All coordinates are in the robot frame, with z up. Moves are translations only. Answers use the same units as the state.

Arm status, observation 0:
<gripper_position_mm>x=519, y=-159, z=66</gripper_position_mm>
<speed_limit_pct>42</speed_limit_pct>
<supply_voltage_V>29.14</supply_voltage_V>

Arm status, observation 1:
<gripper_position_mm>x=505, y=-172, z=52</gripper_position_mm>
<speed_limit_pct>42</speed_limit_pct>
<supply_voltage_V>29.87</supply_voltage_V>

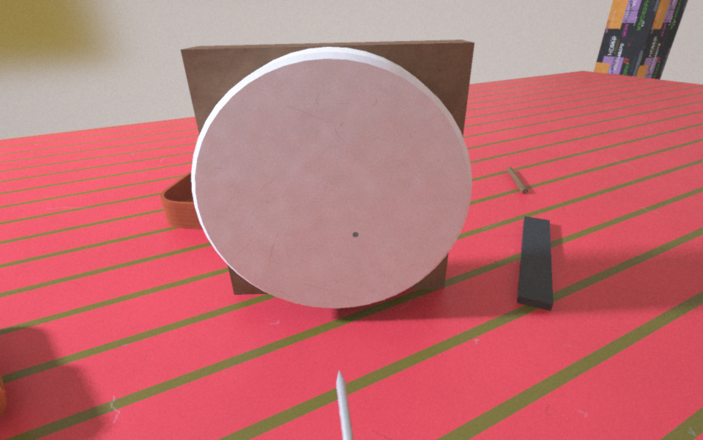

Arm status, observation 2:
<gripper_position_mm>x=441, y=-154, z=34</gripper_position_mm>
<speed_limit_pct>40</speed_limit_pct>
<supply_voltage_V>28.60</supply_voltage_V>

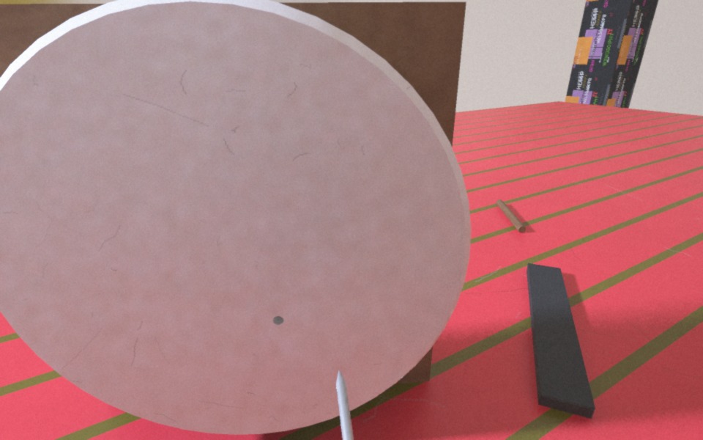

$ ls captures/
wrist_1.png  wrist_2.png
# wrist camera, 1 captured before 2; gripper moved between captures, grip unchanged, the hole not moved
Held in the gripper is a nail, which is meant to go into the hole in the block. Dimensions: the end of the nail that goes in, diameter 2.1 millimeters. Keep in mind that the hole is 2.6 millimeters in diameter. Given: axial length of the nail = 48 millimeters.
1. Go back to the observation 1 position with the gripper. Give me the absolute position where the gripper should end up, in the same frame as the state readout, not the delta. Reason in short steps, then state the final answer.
Now at x=441, y=-154, z=34
Move by x=64, y=-18, z=18
x: 441 + 64 = 505
y: -154 - 18 = -172
z: 34 + 18 = 52
Answer: x=505, y=-172, z=52
